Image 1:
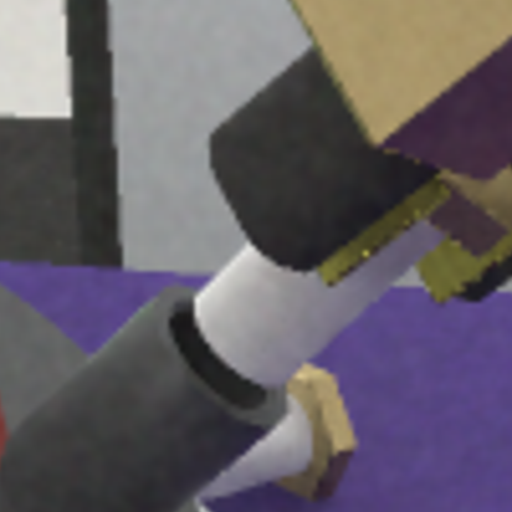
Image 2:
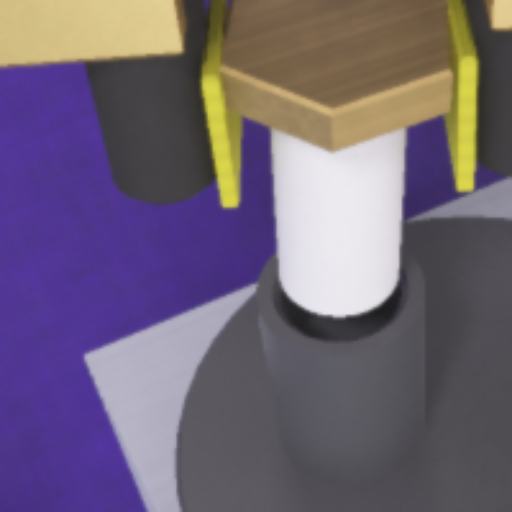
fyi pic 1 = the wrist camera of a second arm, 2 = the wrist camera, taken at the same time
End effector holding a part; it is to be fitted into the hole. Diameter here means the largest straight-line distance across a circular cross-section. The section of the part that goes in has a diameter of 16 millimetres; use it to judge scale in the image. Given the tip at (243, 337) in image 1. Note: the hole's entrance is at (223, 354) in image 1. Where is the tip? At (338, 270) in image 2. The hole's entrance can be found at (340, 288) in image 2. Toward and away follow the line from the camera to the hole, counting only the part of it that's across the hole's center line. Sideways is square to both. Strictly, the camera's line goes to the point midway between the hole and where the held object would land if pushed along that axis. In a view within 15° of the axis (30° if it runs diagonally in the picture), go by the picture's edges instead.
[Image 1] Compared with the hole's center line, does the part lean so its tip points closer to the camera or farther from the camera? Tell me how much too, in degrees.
Farther, 3 degrees
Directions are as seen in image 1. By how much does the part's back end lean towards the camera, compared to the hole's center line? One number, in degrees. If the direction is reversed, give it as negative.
3
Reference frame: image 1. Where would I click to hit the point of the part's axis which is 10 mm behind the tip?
(293, 289)
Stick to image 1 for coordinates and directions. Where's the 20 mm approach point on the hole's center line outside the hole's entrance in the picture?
(330, 258)
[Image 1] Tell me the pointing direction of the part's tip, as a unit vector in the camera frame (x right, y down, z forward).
[-0.70, 0.60, 0.38]
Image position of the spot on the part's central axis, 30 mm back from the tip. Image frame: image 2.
(338, 94)
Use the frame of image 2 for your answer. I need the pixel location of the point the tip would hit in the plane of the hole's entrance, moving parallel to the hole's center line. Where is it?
(340, 288)
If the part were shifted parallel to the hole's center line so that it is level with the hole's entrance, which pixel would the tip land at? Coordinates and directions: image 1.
(223, 354)
